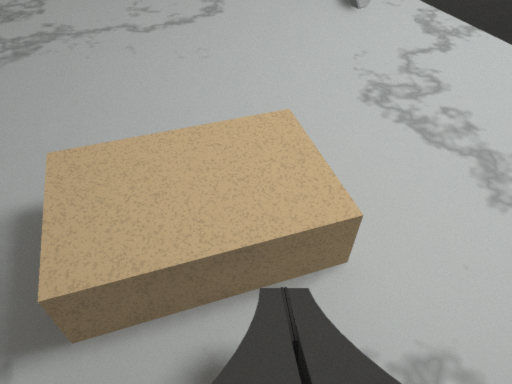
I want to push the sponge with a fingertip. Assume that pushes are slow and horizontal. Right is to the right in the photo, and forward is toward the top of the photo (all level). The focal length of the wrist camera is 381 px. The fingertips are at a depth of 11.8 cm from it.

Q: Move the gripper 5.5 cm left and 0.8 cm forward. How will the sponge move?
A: It slides, and turns clockwise by about 10° (seen from above).

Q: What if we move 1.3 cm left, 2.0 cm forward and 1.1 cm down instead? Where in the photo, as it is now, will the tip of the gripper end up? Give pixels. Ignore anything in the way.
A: [243, 265]
